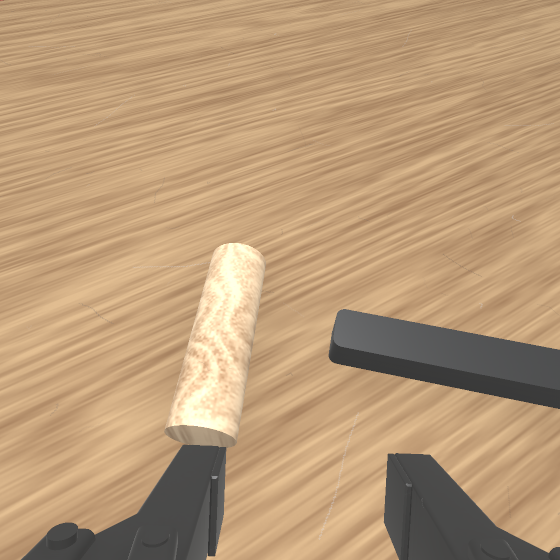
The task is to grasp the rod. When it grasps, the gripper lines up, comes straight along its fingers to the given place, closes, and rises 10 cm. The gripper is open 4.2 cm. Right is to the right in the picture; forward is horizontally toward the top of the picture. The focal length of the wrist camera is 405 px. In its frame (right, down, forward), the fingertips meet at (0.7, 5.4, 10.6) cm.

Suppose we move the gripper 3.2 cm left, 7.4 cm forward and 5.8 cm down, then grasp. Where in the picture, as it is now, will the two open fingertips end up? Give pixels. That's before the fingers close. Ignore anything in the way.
(179, 339) and (266, 342)

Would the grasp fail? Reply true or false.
false

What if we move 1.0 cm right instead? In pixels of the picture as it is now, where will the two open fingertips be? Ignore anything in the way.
(262, 481) and (422, 487)

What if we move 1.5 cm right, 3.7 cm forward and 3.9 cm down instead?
(278, 398) and (384, 403)

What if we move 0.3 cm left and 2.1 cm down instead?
(220, 495) and (358, 501)

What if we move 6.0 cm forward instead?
(239, 294) and (358, 299)

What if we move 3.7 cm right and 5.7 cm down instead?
(333, 514) and (445, 518)

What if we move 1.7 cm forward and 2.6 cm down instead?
(235, 442) and (359, 447)
